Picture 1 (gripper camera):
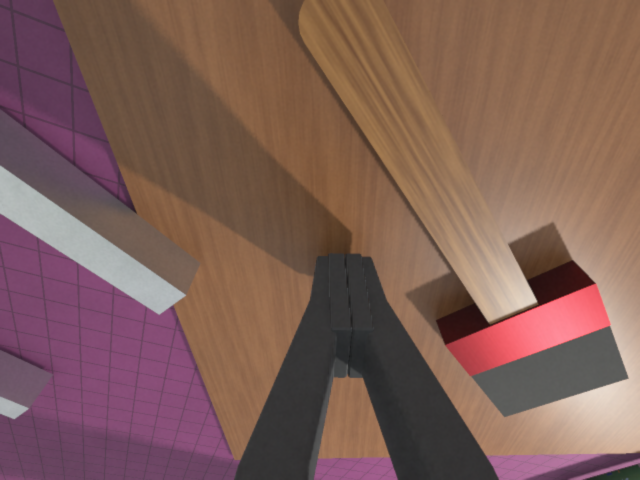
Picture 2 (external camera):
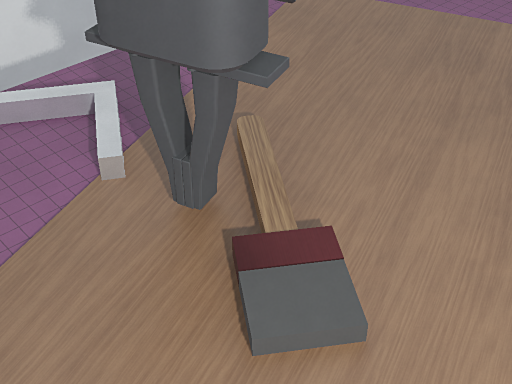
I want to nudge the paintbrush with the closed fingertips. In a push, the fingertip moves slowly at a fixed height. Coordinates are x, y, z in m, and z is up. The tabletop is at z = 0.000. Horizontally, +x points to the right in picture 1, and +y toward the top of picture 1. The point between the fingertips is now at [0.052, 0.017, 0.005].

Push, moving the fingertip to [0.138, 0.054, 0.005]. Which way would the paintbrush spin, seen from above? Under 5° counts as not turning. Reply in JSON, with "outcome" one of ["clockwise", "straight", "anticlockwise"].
{"outcome": "clockwise"}

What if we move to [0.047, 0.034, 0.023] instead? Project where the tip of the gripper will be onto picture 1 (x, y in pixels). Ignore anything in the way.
[334, 272]
